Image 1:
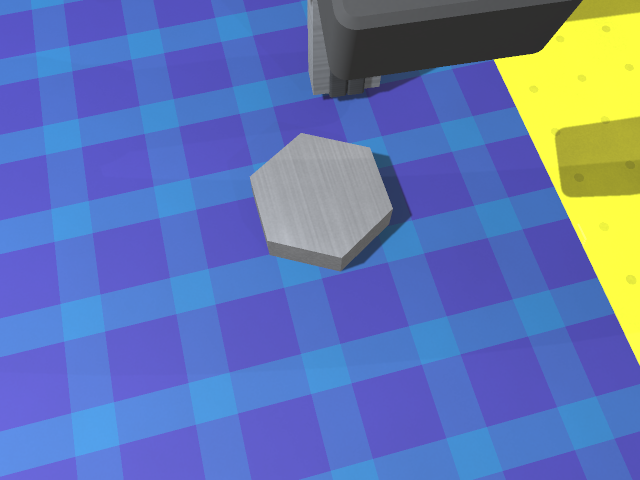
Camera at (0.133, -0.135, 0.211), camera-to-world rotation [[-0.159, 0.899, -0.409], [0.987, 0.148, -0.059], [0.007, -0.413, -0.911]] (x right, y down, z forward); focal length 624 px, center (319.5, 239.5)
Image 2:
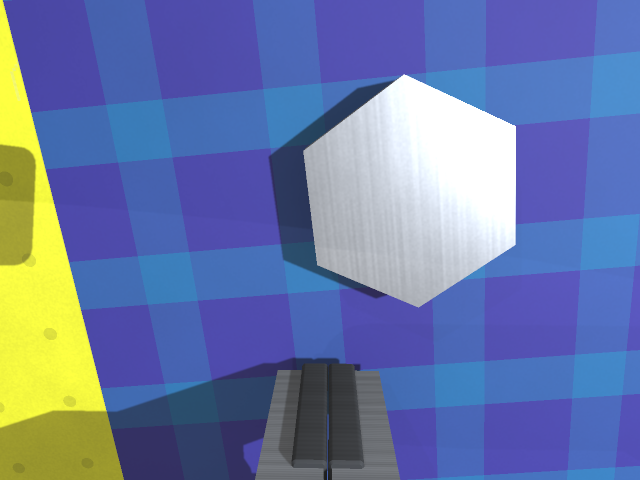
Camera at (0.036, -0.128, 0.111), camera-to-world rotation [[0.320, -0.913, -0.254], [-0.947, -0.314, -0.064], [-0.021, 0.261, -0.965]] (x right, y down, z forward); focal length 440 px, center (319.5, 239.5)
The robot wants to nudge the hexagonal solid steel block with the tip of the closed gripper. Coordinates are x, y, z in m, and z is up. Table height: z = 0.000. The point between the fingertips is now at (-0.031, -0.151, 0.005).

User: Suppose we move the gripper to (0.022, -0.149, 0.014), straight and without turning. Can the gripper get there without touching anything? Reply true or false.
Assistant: false
